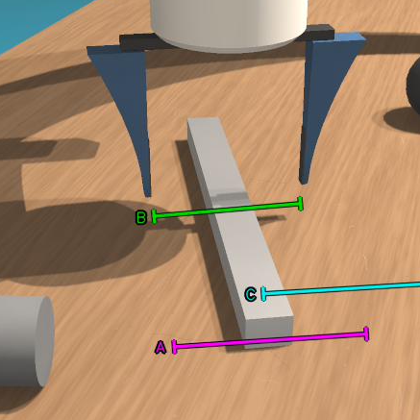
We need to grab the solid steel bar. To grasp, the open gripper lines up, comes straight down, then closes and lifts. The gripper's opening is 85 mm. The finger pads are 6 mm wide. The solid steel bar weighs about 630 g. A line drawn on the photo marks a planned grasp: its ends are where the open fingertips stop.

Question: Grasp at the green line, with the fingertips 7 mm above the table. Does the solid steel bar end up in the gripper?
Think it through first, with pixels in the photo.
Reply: Open fingertips: (154, 216) and (300, 203)
Way in: clear.
The fingers overlap it by 9 mm from their tips.
Width at the pads: 21 mm
Once gripped, the pads press on it head-on.
Weight: about 630 g
Center of mass: (228, 208), 1 mm horizontally from the middle of where it's gripped
The pads can hold that.
Answer: Yes.
